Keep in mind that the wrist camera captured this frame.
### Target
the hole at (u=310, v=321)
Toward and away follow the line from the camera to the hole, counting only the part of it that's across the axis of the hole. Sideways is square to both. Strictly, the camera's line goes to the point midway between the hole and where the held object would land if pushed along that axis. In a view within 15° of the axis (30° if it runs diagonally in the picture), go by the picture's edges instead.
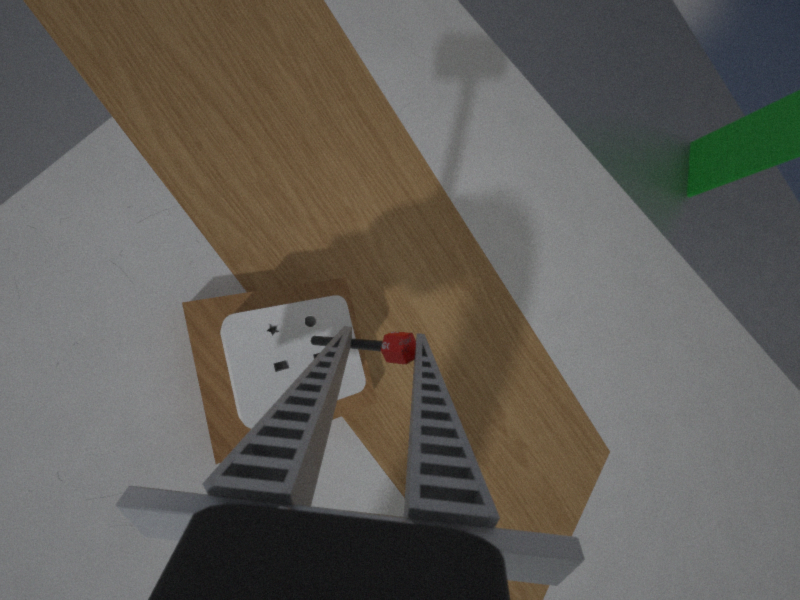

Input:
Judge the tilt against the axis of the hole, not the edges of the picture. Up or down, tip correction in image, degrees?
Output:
Down 19°
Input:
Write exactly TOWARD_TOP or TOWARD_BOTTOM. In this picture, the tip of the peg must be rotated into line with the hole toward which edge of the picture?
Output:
TOWARD_BOTTOM
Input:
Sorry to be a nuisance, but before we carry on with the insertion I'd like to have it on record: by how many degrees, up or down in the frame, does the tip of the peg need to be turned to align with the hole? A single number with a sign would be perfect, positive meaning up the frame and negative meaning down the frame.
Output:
-19°
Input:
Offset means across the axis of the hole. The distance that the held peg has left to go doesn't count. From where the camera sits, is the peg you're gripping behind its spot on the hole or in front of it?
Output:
In front
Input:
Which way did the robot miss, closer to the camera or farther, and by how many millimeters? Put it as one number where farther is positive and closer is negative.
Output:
-5.2 mm
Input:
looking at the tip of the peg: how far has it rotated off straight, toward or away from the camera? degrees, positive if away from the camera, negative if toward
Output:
-25°
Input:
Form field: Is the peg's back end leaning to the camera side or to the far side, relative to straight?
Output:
The back end leans 25° to the far side.
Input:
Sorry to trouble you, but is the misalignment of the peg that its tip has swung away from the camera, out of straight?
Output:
No
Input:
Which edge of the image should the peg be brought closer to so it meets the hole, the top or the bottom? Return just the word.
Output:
top
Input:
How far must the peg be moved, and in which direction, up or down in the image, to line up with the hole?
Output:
10.9 mm up
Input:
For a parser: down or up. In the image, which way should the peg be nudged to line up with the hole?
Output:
up
